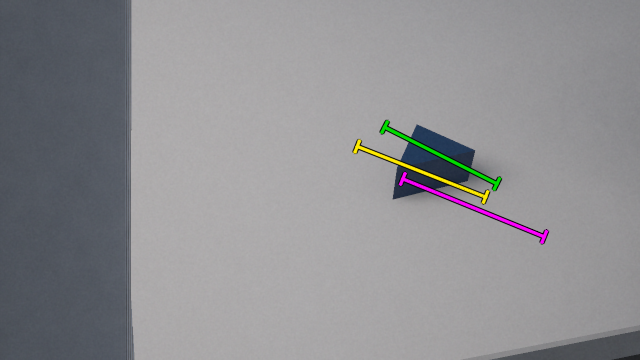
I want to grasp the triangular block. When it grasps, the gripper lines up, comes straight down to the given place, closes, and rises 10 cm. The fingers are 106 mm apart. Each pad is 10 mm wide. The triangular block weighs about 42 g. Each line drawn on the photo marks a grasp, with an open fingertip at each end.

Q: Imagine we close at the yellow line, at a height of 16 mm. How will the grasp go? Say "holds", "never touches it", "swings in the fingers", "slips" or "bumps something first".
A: holds
